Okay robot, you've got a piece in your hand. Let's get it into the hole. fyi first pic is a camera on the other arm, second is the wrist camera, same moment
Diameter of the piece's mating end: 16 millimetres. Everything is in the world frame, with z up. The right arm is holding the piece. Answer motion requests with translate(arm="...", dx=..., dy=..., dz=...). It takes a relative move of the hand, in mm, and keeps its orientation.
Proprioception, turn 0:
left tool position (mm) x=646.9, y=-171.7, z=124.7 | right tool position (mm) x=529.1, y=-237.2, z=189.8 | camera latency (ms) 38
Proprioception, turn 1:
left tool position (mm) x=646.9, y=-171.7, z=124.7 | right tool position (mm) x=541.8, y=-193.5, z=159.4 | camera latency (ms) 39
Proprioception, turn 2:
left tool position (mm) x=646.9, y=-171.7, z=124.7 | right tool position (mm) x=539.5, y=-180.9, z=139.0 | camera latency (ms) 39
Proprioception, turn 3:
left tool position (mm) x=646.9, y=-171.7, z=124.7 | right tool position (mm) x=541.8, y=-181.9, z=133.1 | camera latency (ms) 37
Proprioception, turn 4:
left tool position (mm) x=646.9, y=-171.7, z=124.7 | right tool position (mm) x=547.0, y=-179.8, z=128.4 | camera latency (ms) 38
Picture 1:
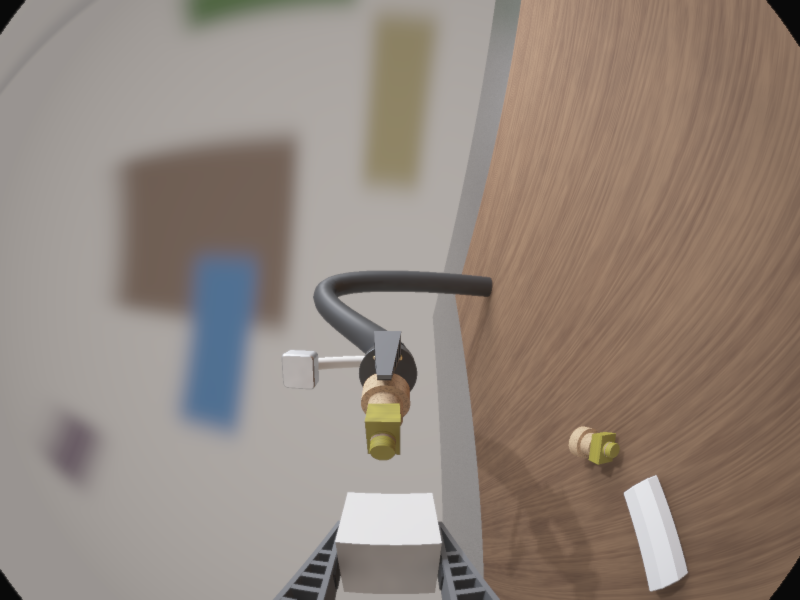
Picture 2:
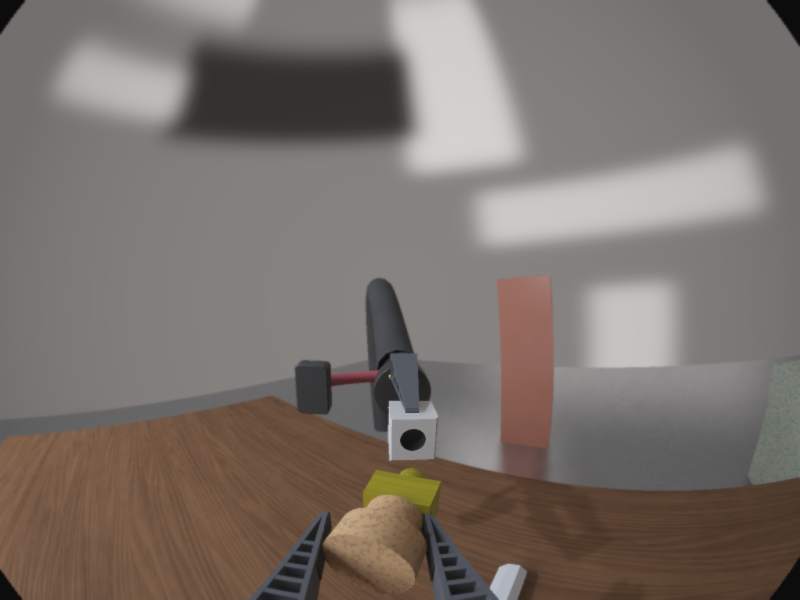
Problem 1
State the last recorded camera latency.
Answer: 38 ms
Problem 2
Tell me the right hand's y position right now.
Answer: -179.8
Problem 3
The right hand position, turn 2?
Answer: x=539.5, y=-180.9, z=139.0
